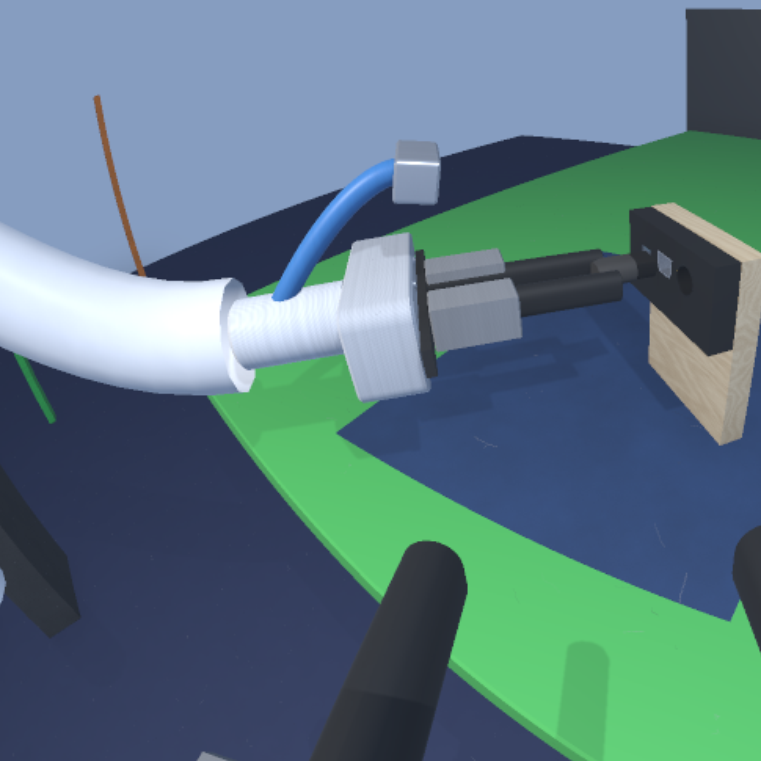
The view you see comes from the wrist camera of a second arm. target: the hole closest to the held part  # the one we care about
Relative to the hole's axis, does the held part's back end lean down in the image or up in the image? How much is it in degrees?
Up, 1°
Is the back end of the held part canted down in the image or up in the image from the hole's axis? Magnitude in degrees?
Up, 1°
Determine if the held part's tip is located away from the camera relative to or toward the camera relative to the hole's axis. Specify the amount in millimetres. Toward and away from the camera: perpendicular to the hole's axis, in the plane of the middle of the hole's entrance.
Can't tell exactly from this view: somewhere between 2 mm toward and 8 mm away. I'd look again from closer, or from another side.
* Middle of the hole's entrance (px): (664, 265)
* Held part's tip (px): (651, 264)
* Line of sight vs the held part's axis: 66°
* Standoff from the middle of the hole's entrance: 7 mm
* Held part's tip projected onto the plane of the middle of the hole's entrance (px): (660, 262)
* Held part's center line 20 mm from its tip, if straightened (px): (622, 269)
